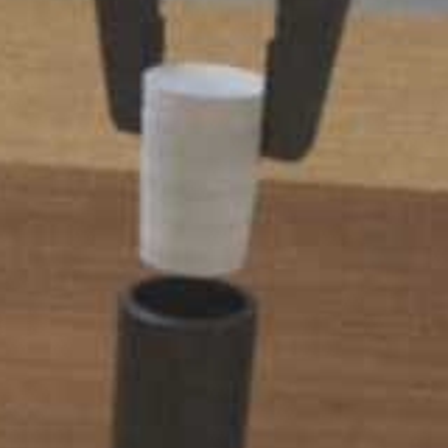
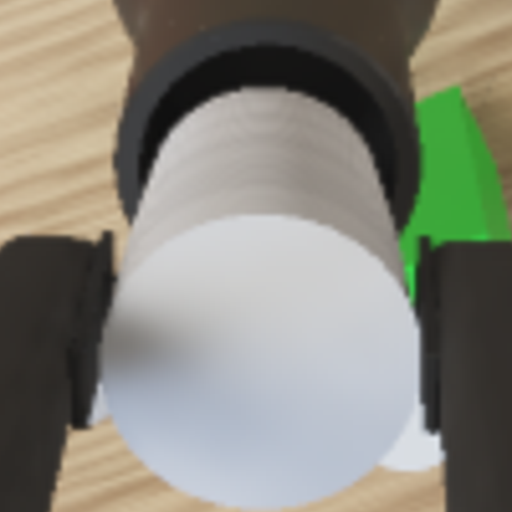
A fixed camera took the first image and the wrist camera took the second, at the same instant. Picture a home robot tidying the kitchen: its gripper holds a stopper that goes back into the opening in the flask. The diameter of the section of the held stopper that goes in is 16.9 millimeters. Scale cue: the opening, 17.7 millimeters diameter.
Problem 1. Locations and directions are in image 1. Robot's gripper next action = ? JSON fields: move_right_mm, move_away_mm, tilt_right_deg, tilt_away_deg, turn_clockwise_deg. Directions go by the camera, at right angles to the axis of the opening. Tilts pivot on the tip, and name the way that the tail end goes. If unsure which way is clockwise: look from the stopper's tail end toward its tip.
{"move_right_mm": 0.0, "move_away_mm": -0.3, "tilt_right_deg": 0, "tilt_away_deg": 0, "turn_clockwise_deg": 0}

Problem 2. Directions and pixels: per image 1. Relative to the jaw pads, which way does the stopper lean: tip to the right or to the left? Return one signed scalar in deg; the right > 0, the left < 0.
-1.6
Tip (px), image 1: (192,256)
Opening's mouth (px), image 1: (189,297)
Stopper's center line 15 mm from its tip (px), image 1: (201,158)
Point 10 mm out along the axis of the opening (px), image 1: (194,234)
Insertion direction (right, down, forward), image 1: [-0.06, 0.89, 0.45]
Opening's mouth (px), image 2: (268,167)
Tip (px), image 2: (264,197)
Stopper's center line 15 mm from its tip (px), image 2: (263,285)
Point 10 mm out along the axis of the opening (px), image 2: (265,220)
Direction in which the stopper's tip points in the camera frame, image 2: [-0.03, -0.33, 0.94]
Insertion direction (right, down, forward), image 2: [-0.02, -0.33, 0.94]
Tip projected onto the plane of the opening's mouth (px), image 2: (266,164)
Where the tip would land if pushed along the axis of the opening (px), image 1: (189,297)
